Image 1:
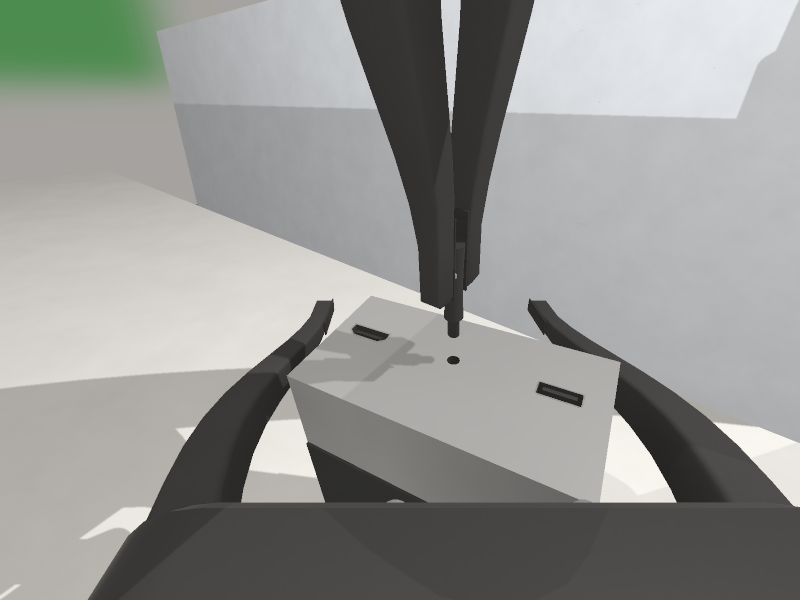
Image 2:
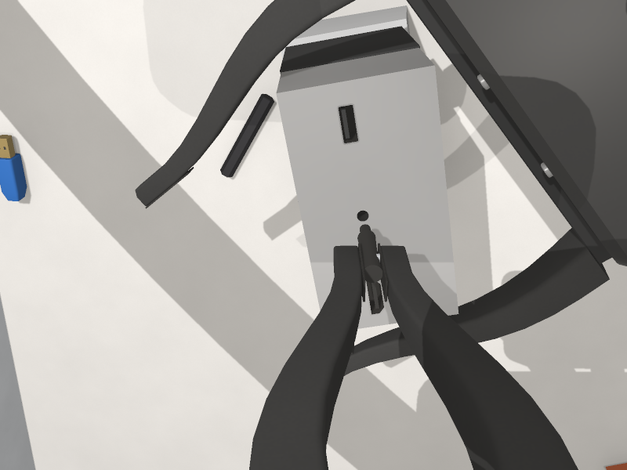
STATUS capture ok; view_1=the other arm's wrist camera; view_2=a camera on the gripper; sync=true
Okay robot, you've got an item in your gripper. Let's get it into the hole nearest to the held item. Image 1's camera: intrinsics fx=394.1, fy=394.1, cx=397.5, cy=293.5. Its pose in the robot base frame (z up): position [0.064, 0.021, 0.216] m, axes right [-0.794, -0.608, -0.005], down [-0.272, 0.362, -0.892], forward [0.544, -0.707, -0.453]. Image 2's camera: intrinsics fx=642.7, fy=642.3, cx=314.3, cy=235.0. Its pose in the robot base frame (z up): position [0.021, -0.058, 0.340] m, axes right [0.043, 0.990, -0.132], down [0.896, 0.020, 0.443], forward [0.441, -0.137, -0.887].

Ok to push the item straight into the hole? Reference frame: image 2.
Yes. It's lined up and straight, so slide it straight in.
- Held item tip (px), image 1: (453, 334)
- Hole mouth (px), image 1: (453, 360)
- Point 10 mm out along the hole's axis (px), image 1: (453, 336)
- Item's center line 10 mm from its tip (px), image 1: (453, 308)
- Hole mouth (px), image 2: (362, 215)
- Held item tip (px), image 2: (365, 228)
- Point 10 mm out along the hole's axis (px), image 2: (364, 228)
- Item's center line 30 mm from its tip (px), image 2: (372, 272)
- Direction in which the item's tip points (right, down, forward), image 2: [0.00, -0.43, 0.90]
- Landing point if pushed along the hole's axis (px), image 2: (362, 215)
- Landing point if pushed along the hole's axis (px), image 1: (453, 360)

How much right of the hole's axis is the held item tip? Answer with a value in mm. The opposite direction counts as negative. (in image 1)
0.0
